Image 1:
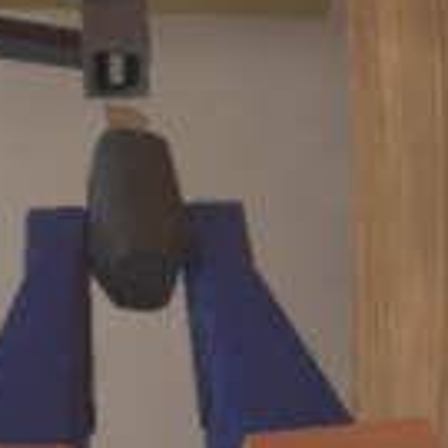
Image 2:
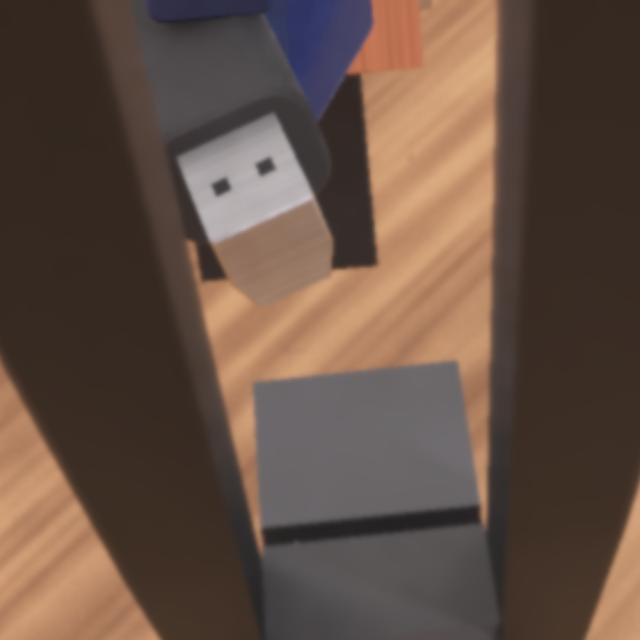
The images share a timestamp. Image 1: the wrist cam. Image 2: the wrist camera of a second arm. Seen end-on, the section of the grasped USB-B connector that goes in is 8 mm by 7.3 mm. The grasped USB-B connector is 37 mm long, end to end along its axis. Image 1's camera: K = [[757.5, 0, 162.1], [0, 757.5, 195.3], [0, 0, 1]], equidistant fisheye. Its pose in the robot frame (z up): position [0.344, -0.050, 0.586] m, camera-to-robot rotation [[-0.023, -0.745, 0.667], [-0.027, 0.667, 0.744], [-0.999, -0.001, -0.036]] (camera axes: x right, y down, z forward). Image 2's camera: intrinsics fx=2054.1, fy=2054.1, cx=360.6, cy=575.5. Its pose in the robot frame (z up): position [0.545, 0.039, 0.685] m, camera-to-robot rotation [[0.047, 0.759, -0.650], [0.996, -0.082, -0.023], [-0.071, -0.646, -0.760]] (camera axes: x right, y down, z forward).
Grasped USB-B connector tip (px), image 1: (120, 127)
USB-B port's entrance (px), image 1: (116, 71)
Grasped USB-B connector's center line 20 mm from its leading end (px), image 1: (132, 199)
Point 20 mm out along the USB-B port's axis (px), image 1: (120, 146)
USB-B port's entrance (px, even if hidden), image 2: (362, 442)
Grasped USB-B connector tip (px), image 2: (279, 257)
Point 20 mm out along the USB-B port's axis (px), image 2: (342, 253)
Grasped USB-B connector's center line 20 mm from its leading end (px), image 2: (218, 118)
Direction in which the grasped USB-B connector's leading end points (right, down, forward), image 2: [0.27, 0.66, -0.71]
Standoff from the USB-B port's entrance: 20.5 mm
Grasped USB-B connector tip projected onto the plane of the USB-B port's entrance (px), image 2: (293, 450)
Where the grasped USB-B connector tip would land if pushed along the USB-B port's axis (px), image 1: (116, 51)
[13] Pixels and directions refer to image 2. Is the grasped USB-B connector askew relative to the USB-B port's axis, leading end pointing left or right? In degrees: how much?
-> Right, 11.6°
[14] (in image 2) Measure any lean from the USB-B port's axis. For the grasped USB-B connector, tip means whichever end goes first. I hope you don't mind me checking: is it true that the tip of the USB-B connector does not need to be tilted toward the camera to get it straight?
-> Yes
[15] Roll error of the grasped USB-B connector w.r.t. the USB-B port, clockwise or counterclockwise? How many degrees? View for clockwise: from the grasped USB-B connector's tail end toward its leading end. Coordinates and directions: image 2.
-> Clockwise, 14.0°
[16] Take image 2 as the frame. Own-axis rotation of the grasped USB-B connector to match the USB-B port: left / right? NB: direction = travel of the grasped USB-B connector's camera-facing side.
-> Right
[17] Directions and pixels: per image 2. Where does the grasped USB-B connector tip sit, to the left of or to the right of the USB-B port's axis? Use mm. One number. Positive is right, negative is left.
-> -4.5
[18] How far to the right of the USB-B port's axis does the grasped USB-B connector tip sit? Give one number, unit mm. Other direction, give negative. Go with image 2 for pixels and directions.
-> -4.5
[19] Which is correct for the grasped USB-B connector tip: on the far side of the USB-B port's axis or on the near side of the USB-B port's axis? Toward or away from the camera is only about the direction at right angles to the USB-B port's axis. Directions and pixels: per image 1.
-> Near side
